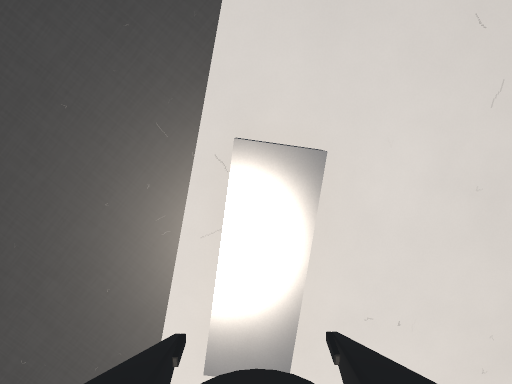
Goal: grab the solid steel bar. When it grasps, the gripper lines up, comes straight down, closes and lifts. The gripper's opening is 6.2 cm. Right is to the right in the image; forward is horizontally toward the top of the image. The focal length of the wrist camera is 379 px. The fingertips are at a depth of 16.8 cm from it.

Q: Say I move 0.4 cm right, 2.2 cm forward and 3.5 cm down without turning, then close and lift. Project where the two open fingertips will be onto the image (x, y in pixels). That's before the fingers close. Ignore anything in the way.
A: (203, 262) and (321, 260)

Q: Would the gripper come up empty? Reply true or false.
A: false

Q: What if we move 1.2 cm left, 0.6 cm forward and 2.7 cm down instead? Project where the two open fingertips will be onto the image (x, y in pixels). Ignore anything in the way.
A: (171, 298) and (292, 296)
